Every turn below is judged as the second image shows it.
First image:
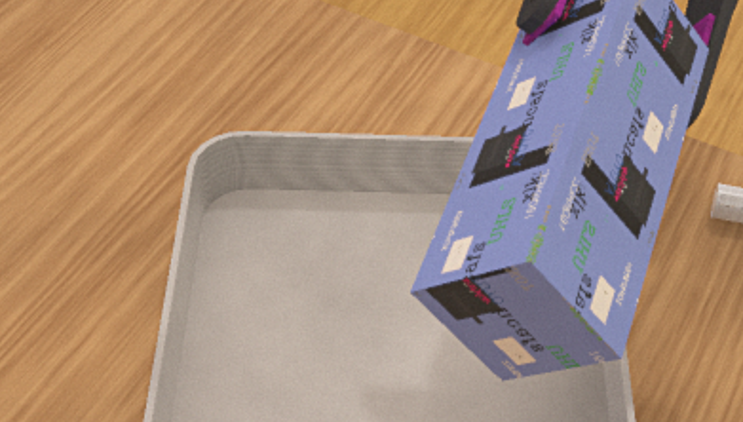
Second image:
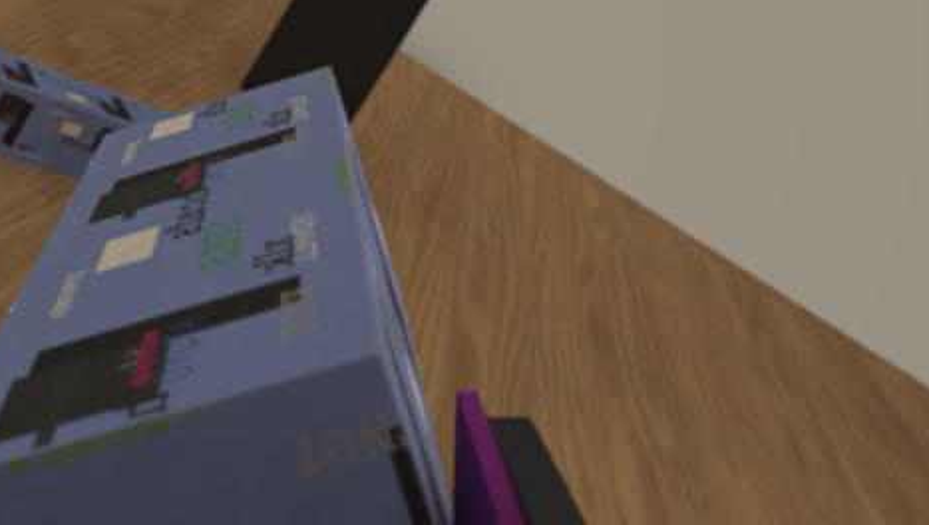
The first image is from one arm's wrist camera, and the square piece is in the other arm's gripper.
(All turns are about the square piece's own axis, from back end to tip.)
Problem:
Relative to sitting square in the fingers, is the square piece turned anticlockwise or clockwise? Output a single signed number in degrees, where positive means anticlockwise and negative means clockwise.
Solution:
17

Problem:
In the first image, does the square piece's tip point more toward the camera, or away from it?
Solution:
toward

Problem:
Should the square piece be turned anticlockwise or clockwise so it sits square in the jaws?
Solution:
clockwise
